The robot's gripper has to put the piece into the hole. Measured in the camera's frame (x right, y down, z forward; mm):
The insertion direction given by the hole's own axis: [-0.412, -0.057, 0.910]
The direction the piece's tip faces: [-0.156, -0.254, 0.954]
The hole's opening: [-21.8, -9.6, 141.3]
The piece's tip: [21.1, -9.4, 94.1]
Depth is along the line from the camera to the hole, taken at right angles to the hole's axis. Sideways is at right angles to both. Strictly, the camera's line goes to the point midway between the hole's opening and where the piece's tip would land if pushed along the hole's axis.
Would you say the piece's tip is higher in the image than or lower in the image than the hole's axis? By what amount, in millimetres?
higher, 2.0 mm

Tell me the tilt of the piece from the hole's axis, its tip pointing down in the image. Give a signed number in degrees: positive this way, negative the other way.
-10.5

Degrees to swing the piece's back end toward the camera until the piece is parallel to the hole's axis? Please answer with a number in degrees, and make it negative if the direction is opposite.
-15.6

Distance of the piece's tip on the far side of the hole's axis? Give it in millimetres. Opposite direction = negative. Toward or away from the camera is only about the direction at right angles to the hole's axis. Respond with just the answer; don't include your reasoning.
19.8
